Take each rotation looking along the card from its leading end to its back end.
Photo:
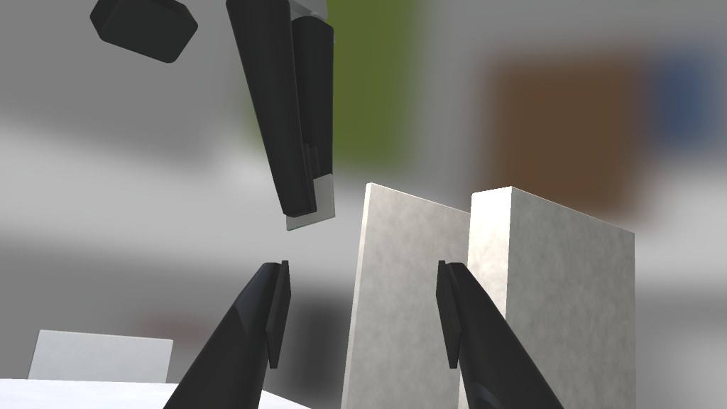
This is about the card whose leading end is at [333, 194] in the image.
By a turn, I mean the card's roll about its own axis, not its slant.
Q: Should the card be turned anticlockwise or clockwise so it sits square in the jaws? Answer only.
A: anticlockwise
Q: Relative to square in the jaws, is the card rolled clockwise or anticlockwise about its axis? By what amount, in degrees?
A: 11° clockwise
